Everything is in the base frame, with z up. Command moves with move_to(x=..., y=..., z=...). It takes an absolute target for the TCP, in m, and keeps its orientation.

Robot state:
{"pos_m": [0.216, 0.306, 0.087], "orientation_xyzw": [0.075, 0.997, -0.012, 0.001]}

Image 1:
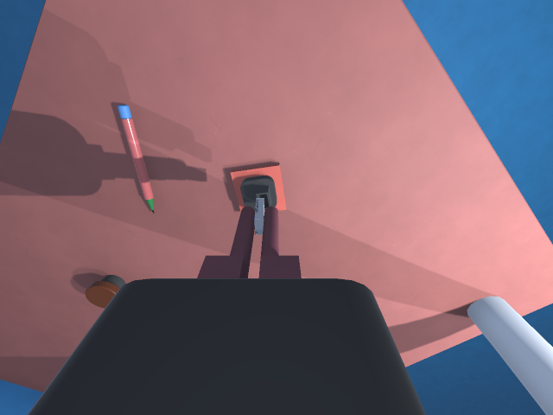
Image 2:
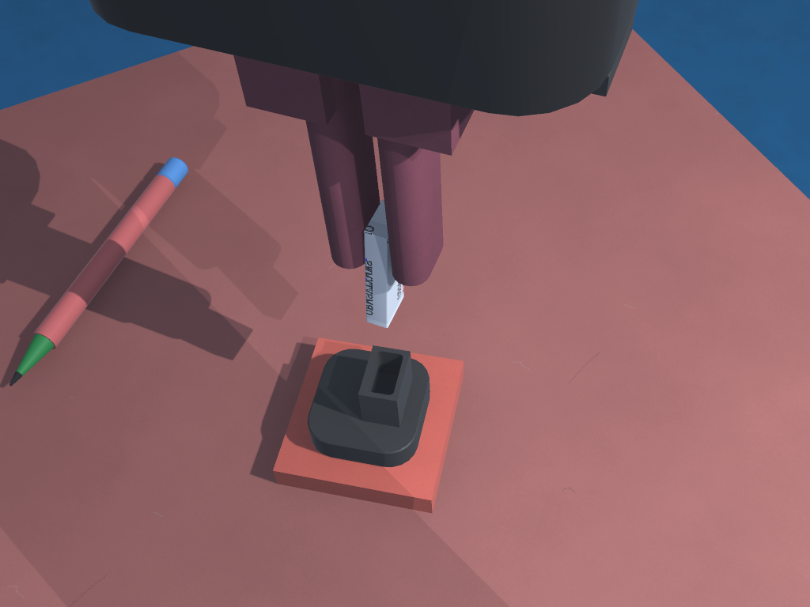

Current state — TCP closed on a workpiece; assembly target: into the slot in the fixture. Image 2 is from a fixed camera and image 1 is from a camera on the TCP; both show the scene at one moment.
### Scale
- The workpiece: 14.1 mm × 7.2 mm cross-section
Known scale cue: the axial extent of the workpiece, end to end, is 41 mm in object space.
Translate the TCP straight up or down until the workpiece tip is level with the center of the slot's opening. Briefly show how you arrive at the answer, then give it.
Now at [0.216, 0.306, 0.087]
Move by [0.000, 0.000, -0.023]
x: 0.216 + 0.000 = 0.216
y: 0.306 + 0.000 = 0.306
z: 0.087 - 0.023 = 0.064
So: move_to(x=0.216, y=0.306, z=0.064)
